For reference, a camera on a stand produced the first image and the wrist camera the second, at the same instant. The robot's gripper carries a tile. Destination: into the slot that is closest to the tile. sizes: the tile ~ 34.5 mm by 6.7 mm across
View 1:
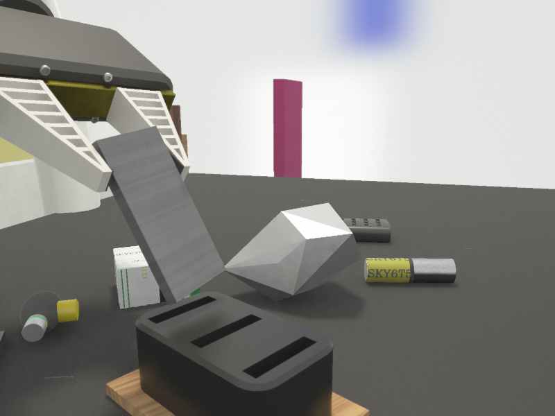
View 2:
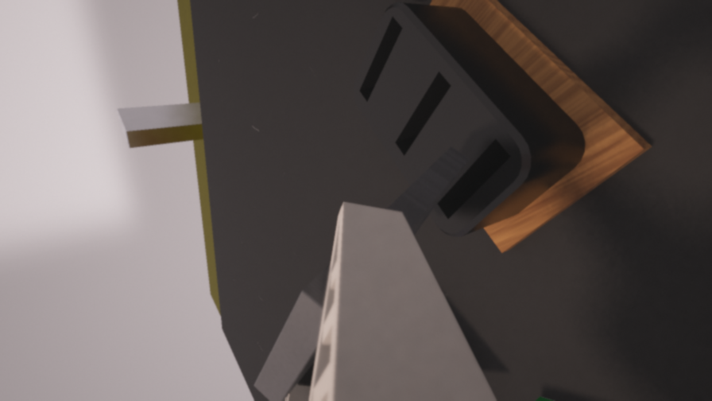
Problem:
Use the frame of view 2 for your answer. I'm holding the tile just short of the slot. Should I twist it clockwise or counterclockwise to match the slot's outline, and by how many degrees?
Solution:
Clockwise, 8 degrees.
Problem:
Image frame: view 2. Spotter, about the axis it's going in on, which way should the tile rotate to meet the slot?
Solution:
Clockwise
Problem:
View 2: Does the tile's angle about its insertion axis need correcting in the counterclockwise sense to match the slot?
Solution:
No.
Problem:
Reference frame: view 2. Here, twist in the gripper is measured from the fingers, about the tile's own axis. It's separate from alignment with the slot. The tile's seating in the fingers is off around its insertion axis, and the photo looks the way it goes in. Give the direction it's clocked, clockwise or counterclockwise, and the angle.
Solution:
clockwise, 2°
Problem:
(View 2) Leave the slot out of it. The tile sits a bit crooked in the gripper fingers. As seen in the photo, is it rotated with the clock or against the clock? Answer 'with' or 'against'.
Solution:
with
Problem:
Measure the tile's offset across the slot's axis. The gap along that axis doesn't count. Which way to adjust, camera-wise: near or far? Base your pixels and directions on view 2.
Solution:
Near.
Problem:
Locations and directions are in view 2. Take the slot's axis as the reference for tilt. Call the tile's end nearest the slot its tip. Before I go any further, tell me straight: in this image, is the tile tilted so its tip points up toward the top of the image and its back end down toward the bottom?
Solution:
Yes
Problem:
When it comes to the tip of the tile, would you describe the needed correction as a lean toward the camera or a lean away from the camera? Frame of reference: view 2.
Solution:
Toward
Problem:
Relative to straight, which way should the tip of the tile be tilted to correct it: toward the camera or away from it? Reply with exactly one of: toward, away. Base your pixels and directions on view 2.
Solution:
toward
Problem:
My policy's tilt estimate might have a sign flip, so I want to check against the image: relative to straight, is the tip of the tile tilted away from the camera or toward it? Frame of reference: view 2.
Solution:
The tip is tilted away from the camera.
